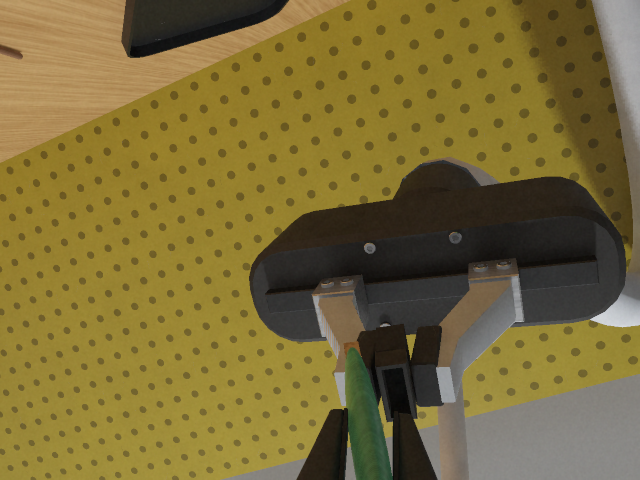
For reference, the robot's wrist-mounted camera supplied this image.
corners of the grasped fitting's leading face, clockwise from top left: [343, 343], [357, 341], [362, 383], [349, 384]

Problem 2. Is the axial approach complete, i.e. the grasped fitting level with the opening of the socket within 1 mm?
yes
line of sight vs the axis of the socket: 32°

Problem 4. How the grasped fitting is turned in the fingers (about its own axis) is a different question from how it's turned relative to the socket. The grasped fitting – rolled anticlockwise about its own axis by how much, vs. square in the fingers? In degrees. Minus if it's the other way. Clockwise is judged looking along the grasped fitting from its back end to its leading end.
8
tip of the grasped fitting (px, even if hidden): [353, 363]

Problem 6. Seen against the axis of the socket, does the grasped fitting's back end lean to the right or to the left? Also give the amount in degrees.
right, 8°

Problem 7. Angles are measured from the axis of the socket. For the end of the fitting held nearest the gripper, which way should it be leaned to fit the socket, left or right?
left

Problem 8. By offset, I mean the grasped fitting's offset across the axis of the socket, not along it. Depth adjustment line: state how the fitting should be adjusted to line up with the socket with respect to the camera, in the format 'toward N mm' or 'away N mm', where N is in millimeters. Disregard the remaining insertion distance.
away 9 mm
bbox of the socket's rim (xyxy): [381, 367, 411, 418]
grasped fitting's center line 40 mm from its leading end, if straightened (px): [343, 464]

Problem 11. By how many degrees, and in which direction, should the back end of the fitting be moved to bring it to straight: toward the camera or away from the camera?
2°, away from the camera

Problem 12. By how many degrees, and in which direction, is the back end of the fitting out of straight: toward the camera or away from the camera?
2°, toward the camera
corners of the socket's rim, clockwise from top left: [381, 370], [402, 367], [411, 415], [391, 418]
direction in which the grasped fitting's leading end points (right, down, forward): [-0.03, -0.26, 0.96]
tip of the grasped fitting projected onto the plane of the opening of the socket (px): [353, 362]

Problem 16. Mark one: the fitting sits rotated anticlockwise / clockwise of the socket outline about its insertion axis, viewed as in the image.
clockwise

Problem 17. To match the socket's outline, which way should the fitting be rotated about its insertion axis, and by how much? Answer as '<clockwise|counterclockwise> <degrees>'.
counterclockwise 5
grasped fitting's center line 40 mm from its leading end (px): [370, 459]
